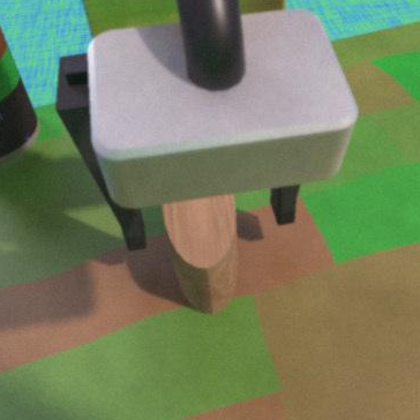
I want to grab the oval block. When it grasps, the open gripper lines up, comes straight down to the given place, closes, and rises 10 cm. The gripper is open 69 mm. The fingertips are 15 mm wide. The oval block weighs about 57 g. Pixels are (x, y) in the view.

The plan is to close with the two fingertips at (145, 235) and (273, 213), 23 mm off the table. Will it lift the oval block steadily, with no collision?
Yes.
